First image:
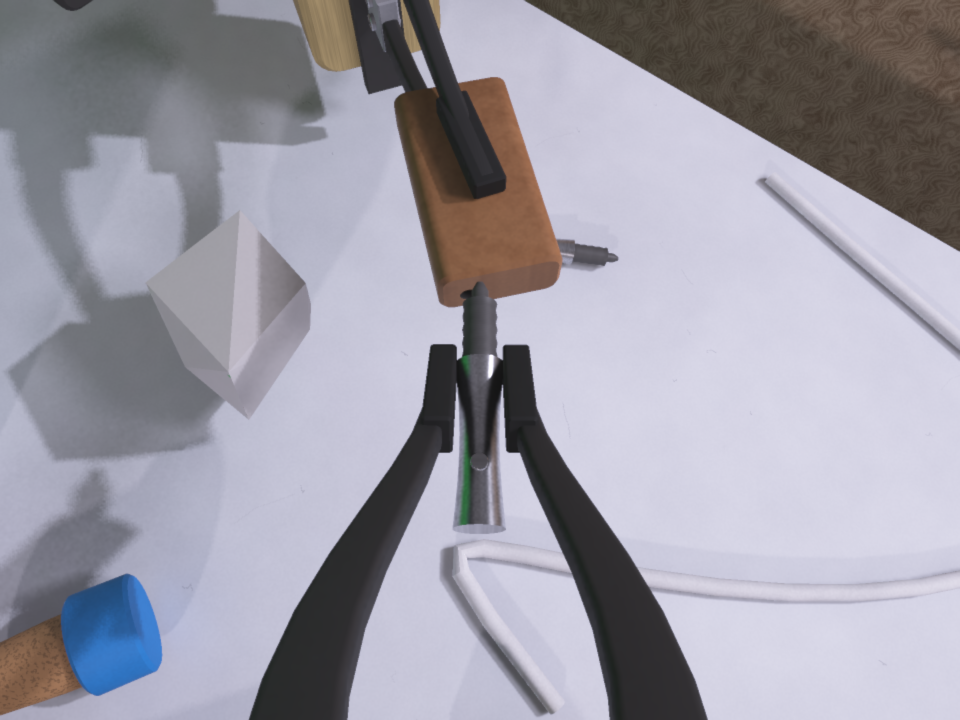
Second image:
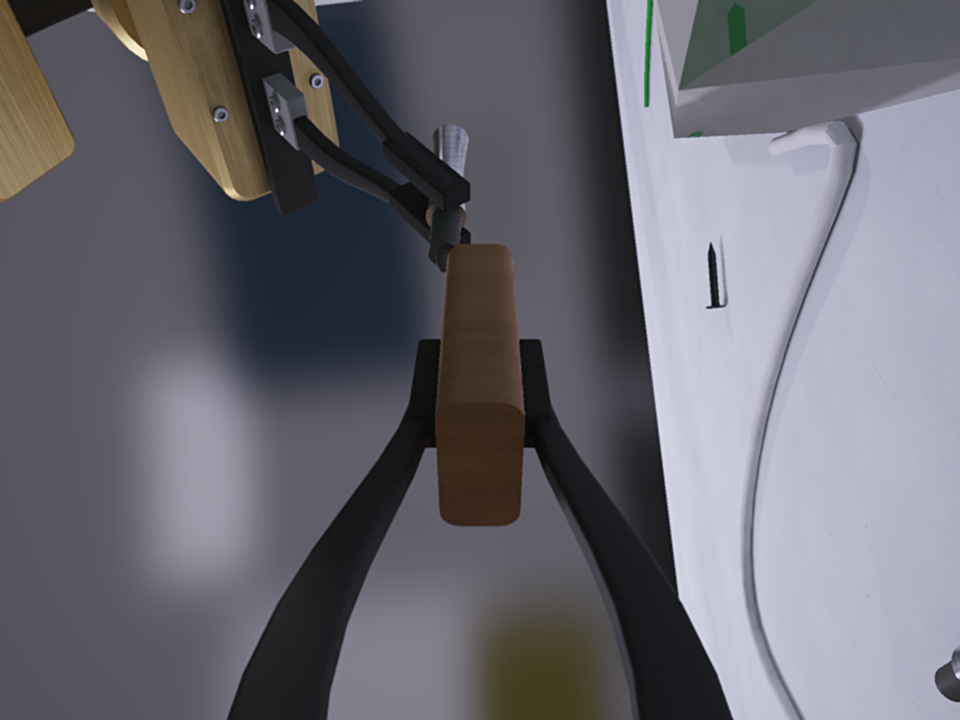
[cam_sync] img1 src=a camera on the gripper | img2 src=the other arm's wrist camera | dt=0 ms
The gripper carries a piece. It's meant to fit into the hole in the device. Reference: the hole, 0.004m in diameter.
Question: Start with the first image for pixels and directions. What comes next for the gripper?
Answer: Swing the piece's tail end 13.2 deg right, pivoting on its tip. Move the piece 2.8 mm left and 8.8 mm away from the camera. Then push it straight in.

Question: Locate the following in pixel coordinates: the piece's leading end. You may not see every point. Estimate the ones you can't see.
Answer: (479, 283)

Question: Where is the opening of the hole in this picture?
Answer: (468, 294)

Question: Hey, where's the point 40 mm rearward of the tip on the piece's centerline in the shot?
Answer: (479, 475)

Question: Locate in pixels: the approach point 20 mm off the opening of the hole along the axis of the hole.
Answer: (490, 377)

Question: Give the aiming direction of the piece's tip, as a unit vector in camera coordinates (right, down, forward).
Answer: [0.00, -0.92, 0.40]

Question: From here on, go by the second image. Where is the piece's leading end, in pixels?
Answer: (443, 270)

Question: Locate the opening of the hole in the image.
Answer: (485, 269)

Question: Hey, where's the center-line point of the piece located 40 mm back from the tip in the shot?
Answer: (449, 162)

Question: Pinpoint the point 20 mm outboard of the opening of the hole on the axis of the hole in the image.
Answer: (484, 227)

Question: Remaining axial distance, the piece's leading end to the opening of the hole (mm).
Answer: 2.9 mm

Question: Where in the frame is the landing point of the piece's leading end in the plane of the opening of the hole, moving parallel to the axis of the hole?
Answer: (442, 276)

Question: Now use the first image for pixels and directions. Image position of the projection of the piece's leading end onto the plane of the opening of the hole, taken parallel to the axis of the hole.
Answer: (476, 270)
